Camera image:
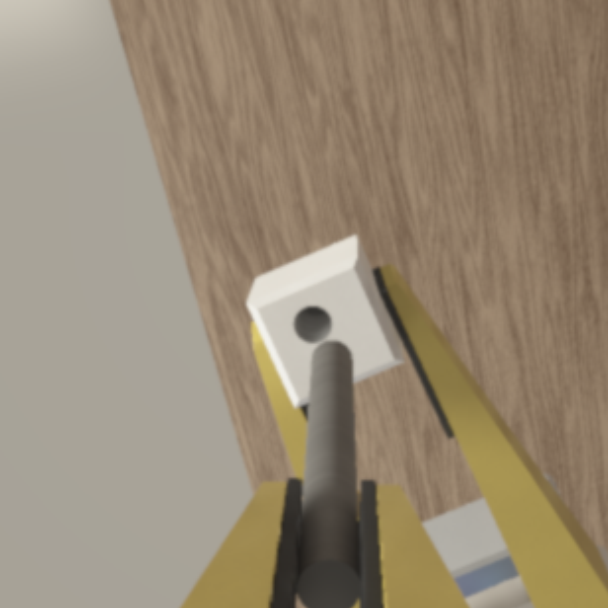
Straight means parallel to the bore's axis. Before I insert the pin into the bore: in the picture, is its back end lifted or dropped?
Dropped
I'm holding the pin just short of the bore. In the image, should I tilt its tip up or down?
Down
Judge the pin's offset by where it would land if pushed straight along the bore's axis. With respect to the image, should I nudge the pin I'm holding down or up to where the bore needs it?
up
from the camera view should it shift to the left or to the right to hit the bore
to the left
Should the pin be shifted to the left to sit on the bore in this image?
Yes
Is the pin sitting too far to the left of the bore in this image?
No
